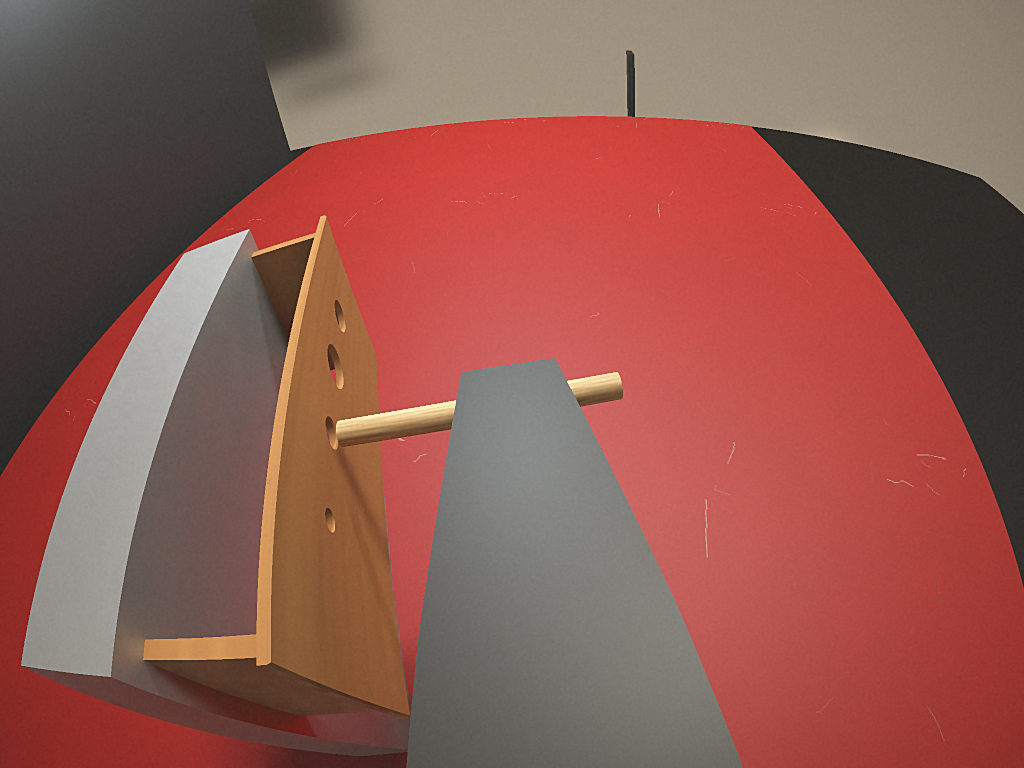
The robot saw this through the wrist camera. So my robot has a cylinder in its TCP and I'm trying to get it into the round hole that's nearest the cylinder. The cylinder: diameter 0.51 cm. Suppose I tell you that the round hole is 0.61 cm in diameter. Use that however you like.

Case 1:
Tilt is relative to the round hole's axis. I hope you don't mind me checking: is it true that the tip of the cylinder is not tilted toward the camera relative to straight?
Yes

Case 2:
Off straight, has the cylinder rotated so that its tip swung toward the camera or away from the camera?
Away from the camera

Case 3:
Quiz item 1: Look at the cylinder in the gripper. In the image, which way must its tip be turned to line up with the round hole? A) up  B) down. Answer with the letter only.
B
